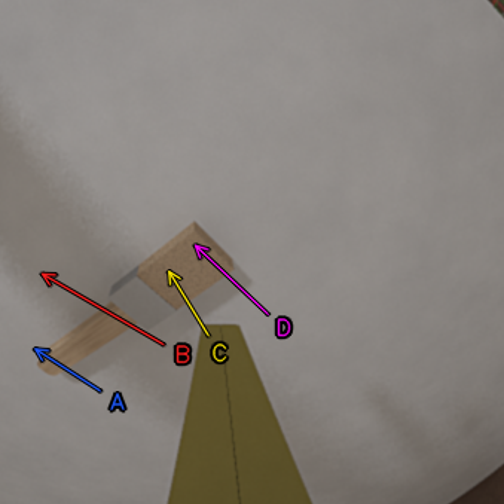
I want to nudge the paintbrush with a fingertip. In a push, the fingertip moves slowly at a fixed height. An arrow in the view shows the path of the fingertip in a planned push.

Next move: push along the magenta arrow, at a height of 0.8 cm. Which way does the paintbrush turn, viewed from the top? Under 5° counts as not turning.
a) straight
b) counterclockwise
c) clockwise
b
